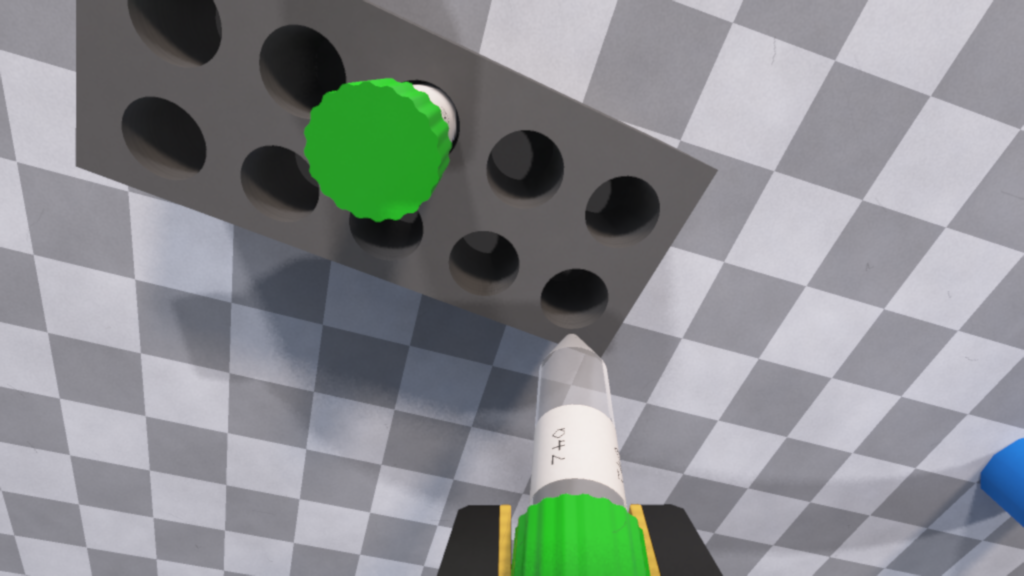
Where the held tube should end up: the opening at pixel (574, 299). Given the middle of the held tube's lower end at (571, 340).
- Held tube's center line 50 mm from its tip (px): (577, 498)
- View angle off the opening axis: 29°
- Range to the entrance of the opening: 12.7 cm
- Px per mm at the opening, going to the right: 3.6
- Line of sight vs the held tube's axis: 34°
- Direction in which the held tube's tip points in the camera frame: [0.10, -0.46, 0.88]
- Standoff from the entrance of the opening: 6 mm
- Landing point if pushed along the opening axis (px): (569, 329)
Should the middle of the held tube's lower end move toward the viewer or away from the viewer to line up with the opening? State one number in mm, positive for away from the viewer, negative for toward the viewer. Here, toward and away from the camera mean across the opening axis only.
-9
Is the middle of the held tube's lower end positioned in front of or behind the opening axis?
Behind
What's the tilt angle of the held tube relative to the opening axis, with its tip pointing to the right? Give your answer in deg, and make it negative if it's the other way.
6
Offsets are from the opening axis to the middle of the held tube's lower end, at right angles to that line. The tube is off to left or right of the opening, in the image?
Left
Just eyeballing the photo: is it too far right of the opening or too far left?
It's too far left.
